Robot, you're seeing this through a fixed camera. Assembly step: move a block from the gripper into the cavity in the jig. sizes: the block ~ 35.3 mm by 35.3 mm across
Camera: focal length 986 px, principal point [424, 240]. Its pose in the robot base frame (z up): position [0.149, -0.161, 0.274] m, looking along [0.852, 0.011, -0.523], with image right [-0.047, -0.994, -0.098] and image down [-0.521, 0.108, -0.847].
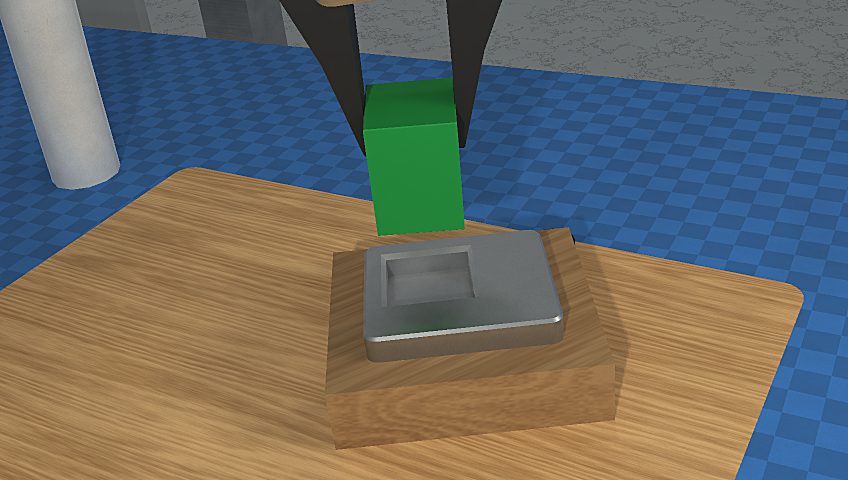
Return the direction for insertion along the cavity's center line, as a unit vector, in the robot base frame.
[0.00, 0.00, -1.00]

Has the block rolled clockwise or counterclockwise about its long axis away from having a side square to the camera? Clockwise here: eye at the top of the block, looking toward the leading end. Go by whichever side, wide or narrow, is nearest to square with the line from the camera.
clockwise

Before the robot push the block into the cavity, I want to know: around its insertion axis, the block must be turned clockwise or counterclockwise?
Counterclockwise

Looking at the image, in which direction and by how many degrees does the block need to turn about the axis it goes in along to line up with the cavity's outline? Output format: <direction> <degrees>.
counterclockwise 2

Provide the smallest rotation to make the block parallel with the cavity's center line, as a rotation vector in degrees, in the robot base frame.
[0, 6, 0]

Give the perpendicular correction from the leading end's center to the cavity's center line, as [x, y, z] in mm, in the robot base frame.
[-7.5, 0.1, 0.0]

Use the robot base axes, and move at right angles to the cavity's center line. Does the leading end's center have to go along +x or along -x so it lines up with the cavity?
-x

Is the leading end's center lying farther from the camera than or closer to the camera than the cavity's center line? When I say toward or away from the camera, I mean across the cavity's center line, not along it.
farther

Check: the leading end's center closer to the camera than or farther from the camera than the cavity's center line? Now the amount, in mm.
farther, 7.5 mm

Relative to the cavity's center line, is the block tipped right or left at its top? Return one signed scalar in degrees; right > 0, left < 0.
0

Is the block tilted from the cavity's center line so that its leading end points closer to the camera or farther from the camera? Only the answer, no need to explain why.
farther

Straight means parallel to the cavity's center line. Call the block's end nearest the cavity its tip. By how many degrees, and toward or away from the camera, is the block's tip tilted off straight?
6 degrees, away from the camera.
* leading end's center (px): [420, 207]
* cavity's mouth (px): [428, 274]
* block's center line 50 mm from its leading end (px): [409, 103]
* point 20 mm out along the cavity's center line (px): [423, 235]
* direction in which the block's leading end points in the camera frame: [0.09, 0.79, 0.61]
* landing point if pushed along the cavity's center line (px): [427, 265]
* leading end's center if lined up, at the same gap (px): [421, 216]
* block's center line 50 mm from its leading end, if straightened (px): [408, 97]
